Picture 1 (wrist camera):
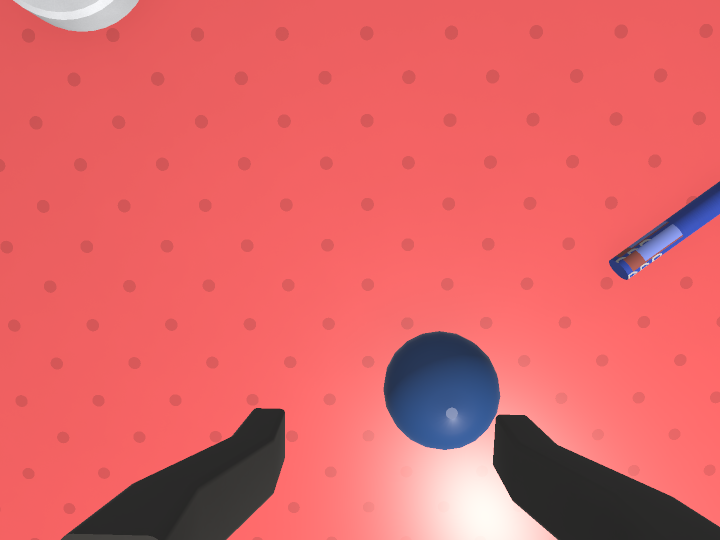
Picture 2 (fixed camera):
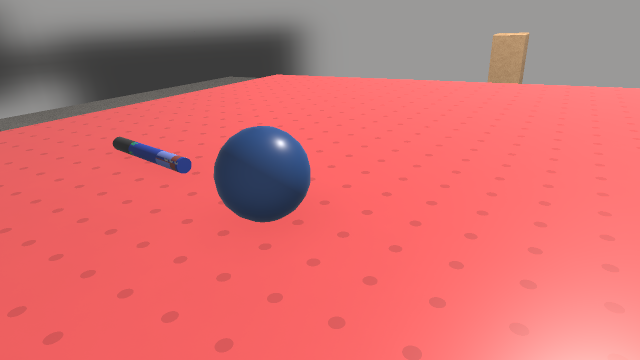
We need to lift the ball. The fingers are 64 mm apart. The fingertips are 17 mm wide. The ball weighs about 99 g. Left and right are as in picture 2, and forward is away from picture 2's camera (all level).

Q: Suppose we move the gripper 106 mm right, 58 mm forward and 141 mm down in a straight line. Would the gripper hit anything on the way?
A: No
